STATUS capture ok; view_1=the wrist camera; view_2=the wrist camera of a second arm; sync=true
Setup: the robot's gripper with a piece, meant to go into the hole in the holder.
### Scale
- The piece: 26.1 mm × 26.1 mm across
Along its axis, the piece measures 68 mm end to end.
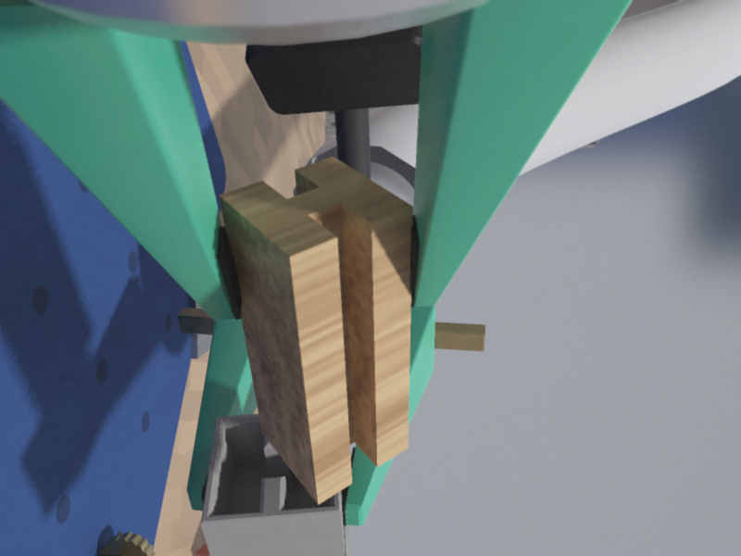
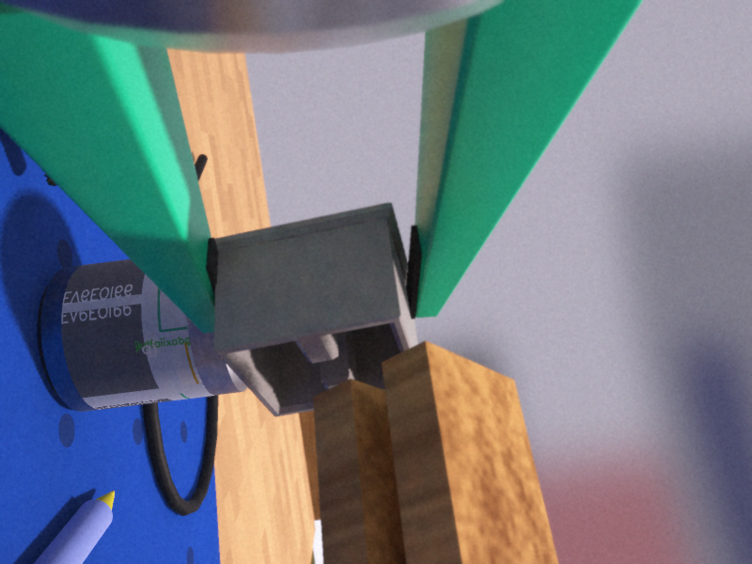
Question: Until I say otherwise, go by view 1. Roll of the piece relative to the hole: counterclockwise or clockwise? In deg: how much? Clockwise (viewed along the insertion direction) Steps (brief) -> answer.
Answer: Across its tip, its midline runs from [288, 466] to [375, 415]
Matched to the hole, that would run from [281, 444] to [386, 436]
So it's rolled about 32° counterclockwise
Final answer: Counterclockwise, 32°
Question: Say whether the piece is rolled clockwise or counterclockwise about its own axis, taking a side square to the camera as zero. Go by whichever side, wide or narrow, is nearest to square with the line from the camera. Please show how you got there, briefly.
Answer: Across its tip, its midline runs from [288, 466] to [375, 415]
Square to the camera, that would run from [281, 445] to [386, 434]
So it's rolled about 30° counterclockwise
Final answer: Counterclockwise
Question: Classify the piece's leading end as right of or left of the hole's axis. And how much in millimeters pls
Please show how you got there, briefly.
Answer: Tip at [333, 440], hole at [273, 460]
Gap along the axis ≈ 5.9 mm
Pushed straight in, it lands at [335, 455]
Its miss has a component of 61.4 px right
Scale that way ≈ 3.99 px/mm
Offset = 61.4 / 3.99 = 15.4 mm
Final answer: Right, 15.4 mm
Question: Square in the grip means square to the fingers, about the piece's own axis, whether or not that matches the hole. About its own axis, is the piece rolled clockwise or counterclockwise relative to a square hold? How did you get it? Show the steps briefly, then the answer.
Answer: Across its tip, its midline runs from [288, 466] to [375, 415]
Square in the fingers, that would run from [281, 444] to [386, 436]
So it's rolled about 32° counterclockwise
Final answer: Counterclockwise
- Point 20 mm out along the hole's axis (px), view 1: [264, 405]
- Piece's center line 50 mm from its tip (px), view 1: [320, 278]
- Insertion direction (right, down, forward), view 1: [0.02, 0.80, 0.60]
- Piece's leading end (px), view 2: [415, 388]
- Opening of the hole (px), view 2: [329, 373]
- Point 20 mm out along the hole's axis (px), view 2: [337, 479]
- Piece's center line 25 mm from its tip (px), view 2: [436, 531]
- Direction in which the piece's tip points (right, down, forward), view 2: [-0.11, -0.83, 0.54]
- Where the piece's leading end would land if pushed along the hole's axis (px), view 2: [410, 359]
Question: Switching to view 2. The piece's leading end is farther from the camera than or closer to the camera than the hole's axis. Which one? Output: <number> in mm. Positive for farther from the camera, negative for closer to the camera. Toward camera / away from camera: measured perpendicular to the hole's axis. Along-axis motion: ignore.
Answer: -2.2
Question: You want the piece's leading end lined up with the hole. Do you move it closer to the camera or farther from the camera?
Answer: Farther
